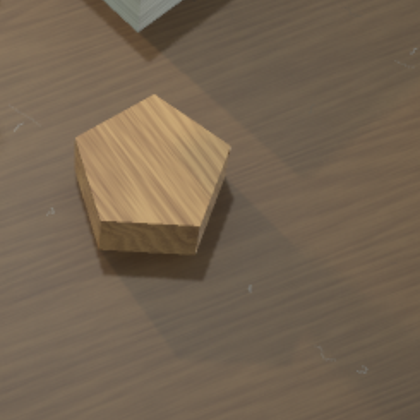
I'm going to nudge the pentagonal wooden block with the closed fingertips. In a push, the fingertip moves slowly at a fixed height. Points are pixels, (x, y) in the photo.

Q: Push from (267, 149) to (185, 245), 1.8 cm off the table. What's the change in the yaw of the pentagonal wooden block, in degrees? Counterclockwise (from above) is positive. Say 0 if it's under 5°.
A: -56
